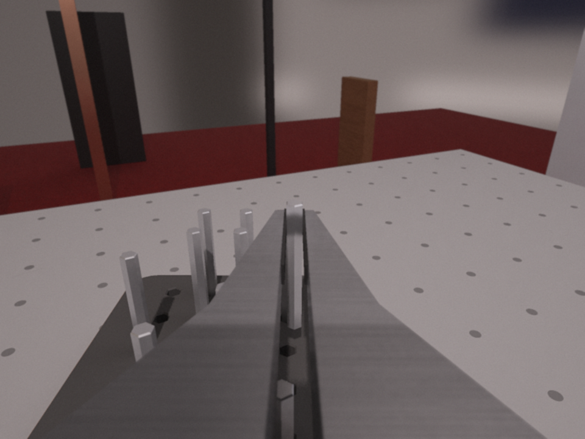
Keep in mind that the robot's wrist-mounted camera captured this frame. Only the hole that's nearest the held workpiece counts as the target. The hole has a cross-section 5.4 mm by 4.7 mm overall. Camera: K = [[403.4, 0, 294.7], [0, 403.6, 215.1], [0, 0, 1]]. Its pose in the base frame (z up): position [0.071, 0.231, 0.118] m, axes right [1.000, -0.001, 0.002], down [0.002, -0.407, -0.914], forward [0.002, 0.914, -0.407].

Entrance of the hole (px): x=287, y=349
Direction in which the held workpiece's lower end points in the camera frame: [0.00, 0.91, 0.41]
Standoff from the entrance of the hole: 10.1 mm
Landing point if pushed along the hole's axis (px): x=294, y=351
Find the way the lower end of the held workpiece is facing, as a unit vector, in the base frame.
[0.00, 0.00, -1.00]
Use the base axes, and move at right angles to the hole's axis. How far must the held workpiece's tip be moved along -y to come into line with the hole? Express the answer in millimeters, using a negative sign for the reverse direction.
-0.7
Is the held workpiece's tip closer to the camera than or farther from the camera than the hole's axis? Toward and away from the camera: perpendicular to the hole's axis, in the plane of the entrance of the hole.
Closer
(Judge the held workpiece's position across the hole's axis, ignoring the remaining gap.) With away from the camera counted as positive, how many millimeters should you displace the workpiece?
0.7 mm
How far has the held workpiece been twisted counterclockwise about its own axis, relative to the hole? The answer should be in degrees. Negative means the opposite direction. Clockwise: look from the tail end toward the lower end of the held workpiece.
0
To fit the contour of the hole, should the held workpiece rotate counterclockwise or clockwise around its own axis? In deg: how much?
0°
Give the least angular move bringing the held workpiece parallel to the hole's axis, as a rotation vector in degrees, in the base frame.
[0, 0, 0]
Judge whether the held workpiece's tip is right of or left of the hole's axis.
Right
